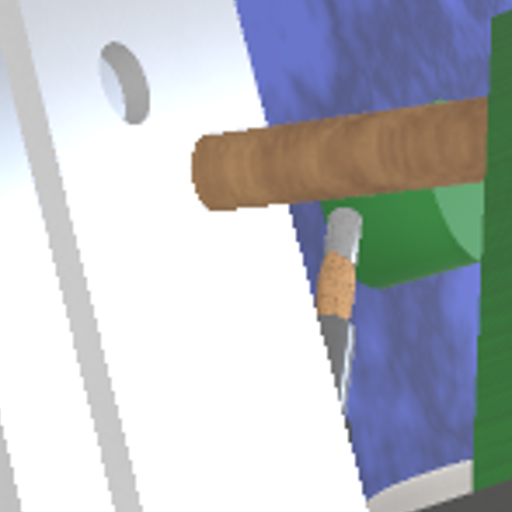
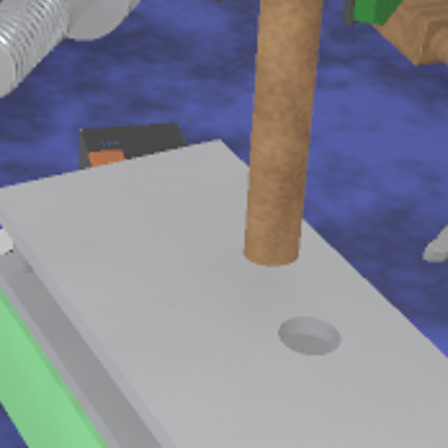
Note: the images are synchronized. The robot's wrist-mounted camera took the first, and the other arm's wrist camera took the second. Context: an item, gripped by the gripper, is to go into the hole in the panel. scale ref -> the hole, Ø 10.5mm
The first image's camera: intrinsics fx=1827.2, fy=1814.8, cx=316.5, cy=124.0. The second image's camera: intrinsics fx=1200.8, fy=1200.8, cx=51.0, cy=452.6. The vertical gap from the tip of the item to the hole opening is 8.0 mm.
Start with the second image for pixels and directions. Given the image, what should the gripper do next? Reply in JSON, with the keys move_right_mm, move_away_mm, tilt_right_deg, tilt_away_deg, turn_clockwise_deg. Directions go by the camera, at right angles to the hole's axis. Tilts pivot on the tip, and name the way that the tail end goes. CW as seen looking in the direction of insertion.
{"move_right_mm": 9.0, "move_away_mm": -10.2, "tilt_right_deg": 5, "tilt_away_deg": -8, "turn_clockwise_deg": 0}
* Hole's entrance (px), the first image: (125, 83)
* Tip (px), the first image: (211, 173)
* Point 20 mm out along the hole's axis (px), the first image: (266, 33)
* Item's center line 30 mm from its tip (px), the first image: (444, 144)
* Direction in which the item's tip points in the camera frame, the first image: [-0.88, 0.12, 0.45]
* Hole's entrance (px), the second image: (309, 335)
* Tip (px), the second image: (271, 253)
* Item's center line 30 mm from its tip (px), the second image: (285, 79)
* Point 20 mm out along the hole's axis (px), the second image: (331, 236)
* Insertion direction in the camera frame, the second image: [-0.02, 0.71, 0.70]
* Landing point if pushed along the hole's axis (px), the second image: (264, 291)
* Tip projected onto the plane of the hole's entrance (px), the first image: (155, 191)
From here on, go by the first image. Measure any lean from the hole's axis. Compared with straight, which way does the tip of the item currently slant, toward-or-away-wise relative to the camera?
Away from the camera
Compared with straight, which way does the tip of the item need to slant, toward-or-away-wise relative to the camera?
Toward the camera
